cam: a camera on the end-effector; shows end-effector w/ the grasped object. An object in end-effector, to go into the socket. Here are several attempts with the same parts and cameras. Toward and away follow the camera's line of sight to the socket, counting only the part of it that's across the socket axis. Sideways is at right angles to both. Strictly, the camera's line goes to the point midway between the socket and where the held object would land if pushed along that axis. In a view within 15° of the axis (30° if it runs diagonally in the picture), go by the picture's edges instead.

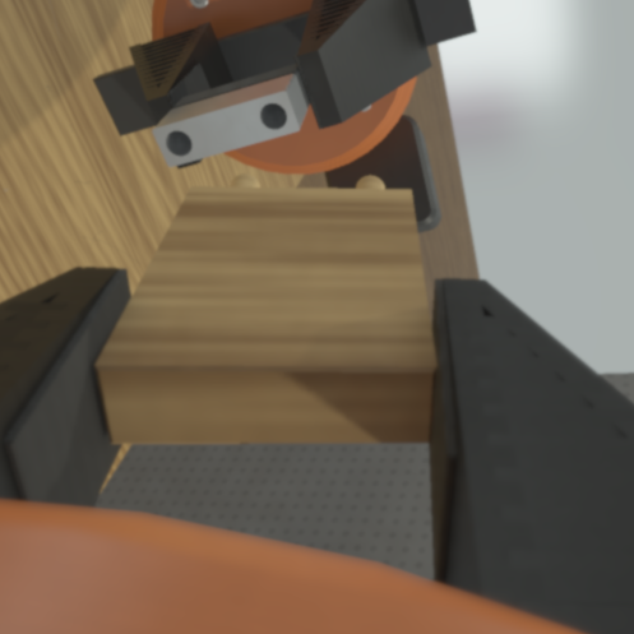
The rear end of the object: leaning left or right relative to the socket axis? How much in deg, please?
2 deg right
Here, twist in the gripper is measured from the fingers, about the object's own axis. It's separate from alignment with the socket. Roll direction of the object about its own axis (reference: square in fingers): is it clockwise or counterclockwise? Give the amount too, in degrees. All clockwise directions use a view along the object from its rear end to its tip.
0 deg
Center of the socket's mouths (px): [225, 130]
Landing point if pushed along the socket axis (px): [326, 129]
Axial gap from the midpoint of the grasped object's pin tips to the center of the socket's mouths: 29.5 mm

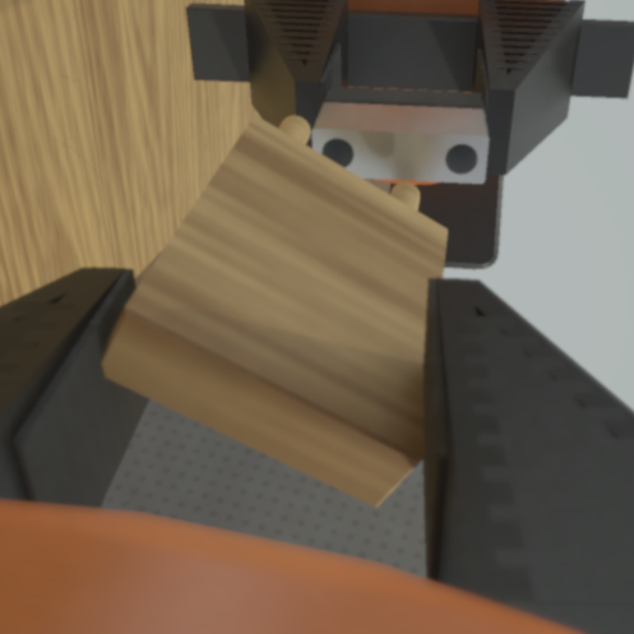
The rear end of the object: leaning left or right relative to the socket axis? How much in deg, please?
3 deg left
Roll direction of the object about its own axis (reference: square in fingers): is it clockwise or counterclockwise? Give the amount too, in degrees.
29 deg clockwise
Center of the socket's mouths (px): [399, 156]
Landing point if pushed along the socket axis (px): [353, 154]
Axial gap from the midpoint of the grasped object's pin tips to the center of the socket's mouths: 3.0 mm

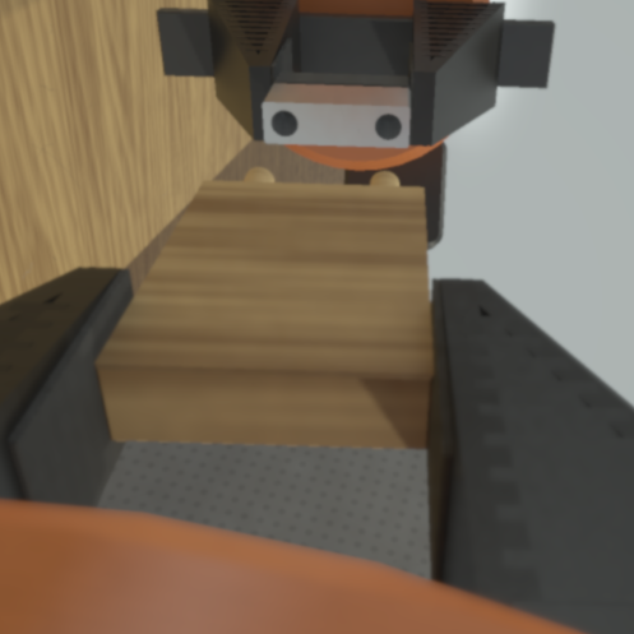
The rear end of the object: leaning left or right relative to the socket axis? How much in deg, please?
0 deg
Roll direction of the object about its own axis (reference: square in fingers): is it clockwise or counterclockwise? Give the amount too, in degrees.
0 deg
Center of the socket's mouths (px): [336, 125]
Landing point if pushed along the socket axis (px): [336, 125]
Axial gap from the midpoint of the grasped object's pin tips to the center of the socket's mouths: 28.3 mm

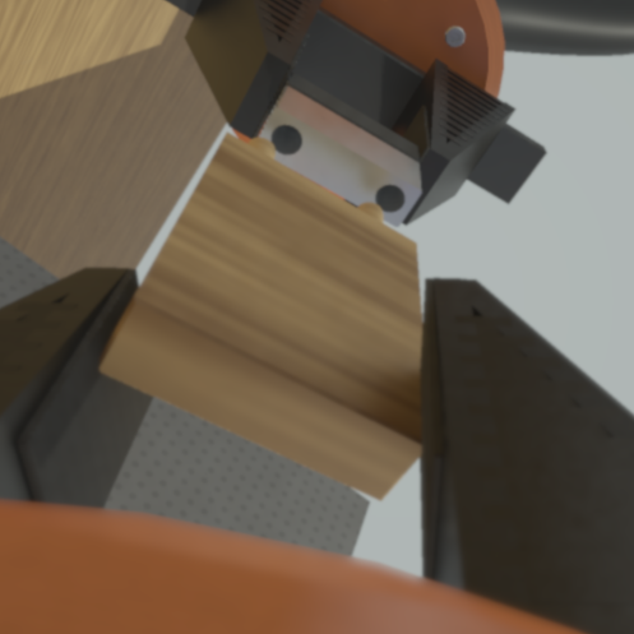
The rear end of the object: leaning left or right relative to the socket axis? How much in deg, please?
1 deg right
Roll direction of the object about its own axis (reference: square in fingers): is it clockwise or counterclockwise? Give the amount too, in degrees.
31 deg clockwise
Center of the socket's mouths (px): [339, 170]
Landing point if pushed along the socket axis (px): [319, 167]
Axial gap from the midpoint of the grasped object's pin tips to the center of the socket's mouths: 6.5 mm

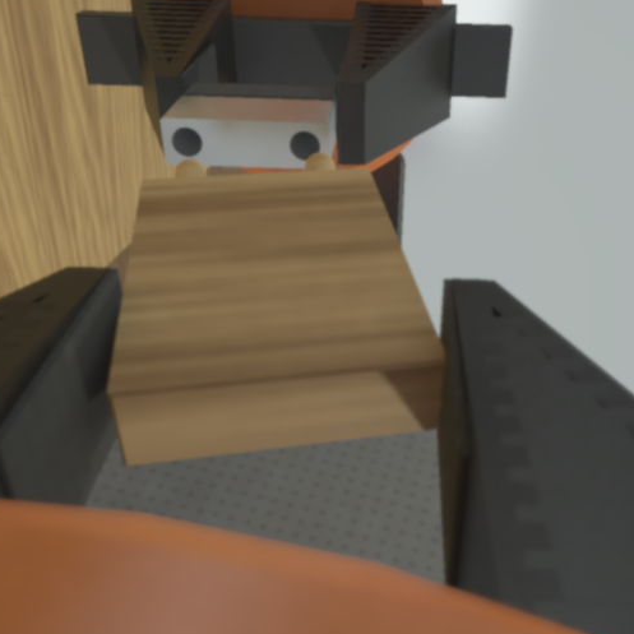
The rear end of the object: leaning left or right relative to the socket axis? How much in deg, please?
12 deg right
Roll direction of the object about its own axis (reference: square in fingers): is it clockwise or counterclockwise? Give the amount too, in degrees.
0 deg
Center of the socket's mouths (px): [246, 144]
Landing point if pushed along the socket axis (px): [266, 145]
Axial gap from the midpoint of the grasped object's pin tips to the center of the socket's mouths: 10.5 mm

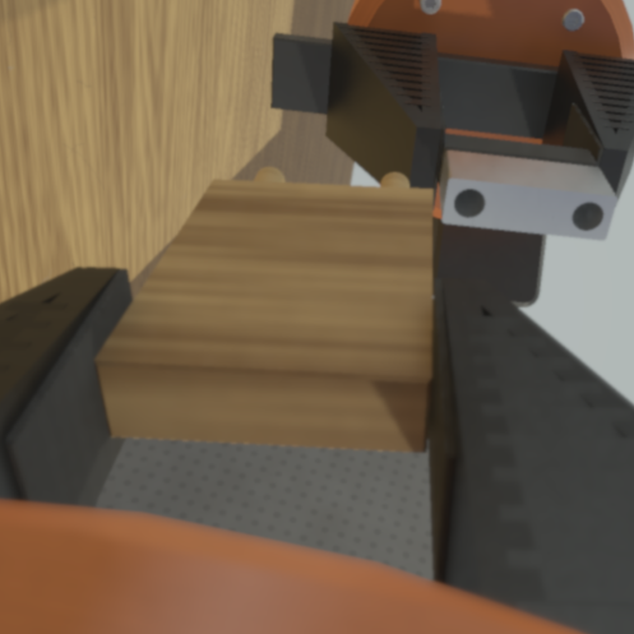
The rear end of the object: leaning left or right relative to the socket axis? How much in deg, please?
2 deg left
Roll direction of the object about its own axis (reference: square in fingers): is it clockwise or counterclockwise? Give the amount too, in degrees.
0 deg
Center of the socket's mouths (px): [528, 210]
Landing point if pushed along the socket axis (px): [333, 177]
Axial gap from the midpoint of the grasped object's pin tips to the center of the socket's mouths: 1.7 mm

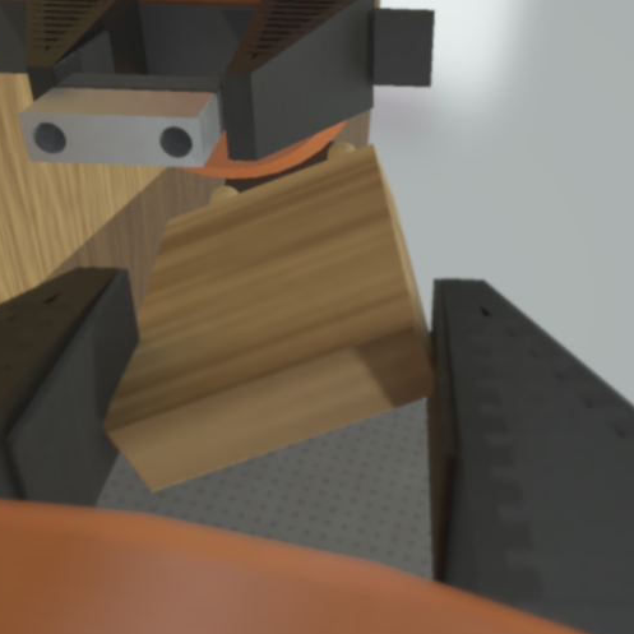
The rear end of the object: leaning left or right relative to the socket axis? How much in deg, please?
6 deg right
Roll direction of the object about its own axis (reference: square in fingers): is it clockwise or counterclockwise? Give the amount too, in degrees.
21 deg counterclockwise
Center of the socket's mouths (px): [112, 140]
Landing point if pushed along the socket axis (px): [285, 172]
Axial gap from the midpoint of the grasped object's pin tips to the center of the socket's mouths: 1.7 mm

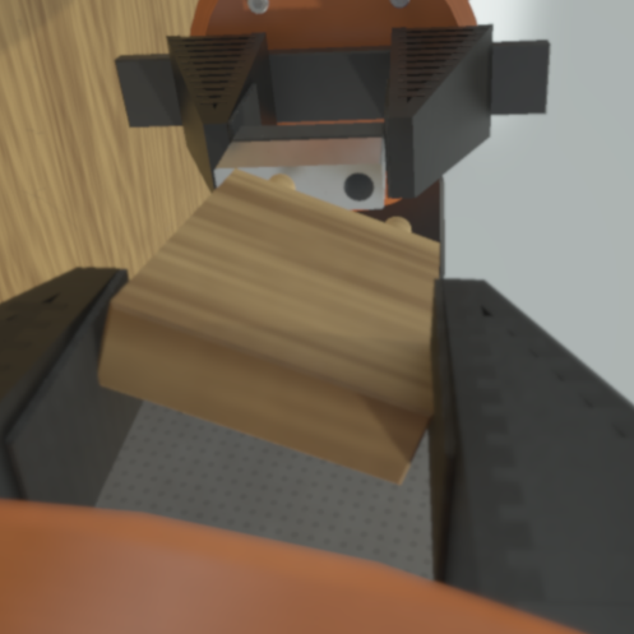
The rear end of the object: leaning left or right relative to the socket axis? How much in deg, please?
4 deg left
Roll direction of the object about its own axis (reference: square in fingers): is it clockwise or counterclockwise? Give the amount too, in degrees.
18 deg clockwise
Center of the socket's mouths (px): [300, 188]
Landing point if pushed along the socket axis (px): [342, 193]
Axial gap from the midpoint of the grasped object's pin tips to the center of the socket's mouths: 5.8 mm
